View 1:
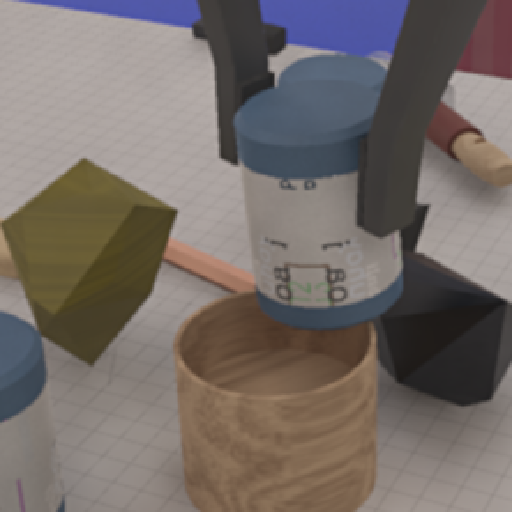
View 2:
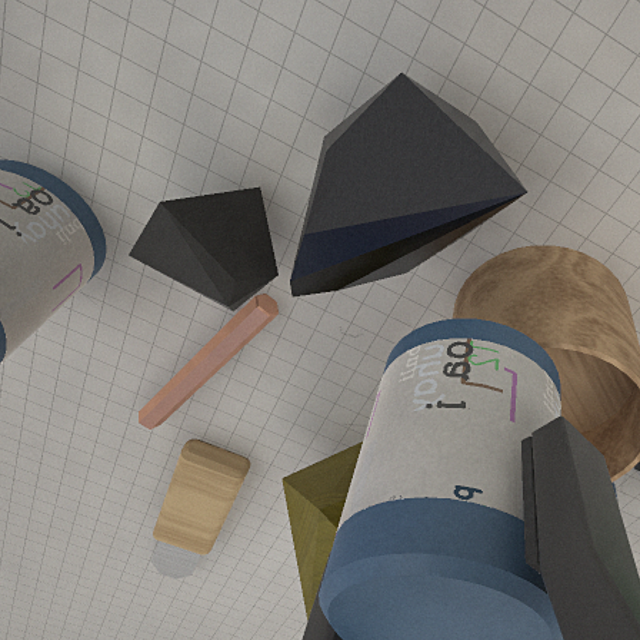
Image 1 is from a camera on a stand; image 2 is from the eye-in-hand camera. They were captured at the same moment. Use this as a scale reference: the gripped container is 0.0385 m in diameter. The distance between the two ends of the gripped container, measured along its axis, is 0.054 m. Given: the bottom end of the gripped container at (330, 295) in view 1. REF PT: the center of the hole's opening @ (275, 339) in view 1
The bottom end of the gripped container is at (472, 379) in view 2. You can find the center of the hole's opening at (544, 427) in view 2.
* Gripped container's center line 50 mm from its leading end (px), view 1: (312, 121)
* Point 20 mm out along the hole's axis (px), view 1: (272, 271)
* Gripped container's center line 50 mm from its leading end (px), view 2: (442, 605)
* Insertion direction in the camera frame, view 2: [0.07, -0.58, 0.81]
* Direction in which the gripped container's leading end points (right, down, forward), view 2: [0.10, -0.63, 0.77]
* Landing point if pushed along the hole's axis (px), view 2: (472, 375)
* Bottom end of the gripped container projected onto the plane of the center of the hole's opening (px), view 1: (330, 300)
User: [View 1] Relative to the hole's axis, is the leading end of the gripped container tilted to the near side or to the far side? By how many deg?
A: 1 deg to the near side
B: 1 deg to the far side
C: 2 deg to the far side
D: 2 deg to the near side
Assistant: D
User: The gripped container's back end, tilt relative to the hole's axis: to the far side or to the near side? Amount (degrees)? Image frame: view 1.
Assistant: Far side, 2 deg
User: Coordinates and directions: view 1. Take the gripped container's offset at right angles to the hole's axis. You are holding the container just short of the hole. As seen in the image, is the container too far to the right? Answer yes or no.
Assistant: Yes
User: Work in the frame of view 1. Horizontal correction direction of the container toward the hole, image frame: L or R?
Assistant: L
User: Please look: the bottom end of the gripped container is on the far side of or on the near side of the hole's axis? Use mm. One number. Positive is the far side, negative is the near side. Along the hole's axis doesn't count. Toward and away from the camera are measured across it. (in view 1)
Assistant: +18
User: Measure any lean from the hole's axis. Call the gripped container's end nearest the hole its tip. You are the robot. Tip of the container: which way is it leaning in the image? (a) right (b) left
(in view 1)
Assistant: a
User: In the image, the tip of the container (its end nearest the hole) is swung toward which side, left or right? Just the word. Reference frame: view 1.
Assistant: right
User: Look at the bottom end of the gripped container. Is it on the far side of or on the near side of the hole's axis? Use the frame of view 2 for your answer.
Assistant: Near side
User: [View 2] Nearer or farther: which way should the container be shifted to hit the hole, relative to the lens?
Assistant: Farther
